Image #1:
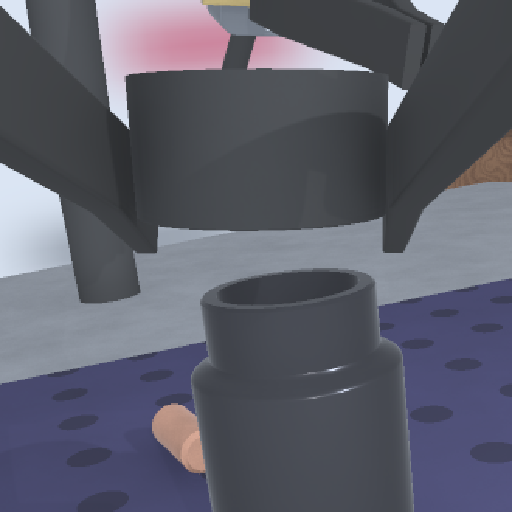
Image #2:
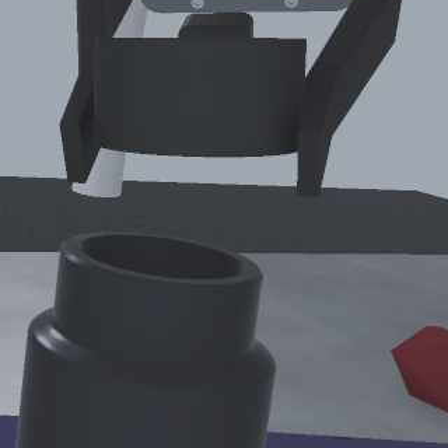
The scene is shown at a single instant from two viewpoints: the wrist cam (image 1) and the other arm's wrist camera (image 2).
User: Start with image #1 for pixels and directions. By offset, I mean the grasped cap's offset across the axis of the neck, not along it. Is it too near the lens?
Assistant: Yes
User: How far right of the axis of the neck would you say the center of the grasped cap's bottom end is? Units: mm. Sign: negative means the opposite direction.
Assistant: -3.9
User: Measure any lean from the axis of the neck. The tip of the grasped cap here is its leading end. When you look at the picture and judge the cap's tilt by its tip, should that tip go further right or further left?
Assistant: The tip should go further right.
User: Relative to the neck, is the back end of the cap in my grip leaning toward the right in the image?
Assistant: Yes
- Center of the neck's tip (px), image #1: [287, 286]
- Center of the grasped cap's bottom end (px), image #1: [263, 213]
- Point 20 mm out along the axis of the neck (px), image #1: [278, 213]
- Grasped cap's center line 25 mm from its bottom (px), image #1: [259, 95]
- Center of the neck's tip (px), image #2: [160, 255]
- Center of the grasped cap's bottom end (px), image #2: [194, 145]
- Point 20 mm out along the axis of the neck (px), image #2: [170, 174]
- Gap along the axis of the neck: 24.0 mm
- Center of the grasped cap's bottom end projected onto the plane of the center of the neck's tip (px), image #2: [184, 231]
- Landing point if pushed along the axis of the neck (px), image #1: [275, 316]
